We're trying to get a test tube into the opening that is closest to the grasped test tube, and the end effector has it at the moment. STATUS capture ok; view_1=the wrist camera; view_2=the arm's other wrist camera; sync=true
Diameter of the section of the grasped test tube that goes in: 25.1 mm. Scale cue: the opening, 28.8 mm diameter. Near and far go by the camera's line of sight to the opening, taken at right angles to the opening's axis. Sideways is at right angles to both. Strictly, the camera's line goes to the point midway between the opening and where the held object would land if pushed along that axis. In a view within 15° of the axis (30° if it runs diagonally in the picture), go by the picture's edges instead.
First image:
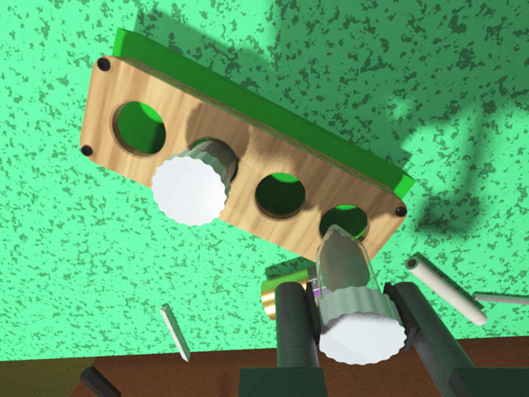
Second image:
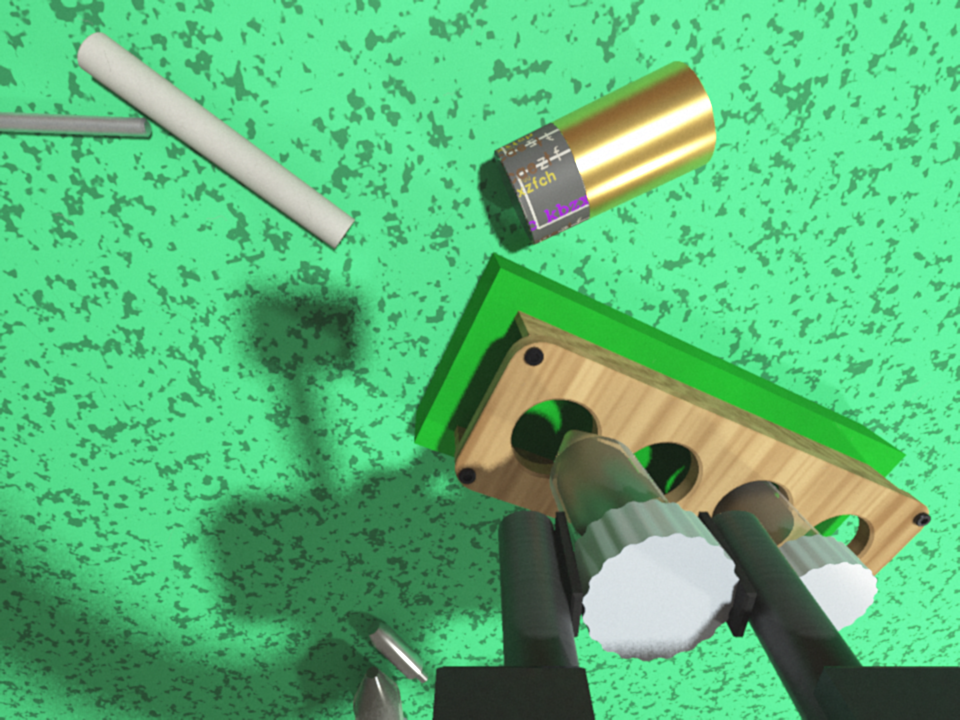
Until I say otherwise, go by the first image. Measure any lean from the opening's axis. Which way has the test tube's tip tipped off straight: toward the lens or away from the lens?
Toward the lens, by 5.0°.

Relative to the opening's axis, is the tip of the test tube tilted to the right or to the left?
right

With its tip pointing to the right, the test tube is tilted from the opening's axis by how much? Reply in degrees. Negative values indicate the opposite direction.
2.1
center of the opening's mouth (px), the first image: [344, 228]
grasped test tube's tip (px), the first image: [334, 229]
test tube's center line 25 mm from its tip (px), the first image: [341, 259]
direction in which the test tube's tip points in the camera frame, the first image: [0.08, -0.50, 0.86]
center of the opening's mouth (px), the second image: [555, 439]
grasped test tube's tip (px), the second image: [573, 438]
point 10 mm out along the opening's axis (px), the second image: [562, 458]
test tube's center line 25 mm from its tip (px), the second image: [596, 481]
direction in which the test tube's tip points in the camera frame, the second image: [-0.08, -0.32, 0.94]
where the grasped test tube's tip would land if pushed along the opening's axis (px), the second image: [572, 437]
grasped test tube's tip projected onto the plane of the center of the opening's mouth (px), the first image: [334, 228]
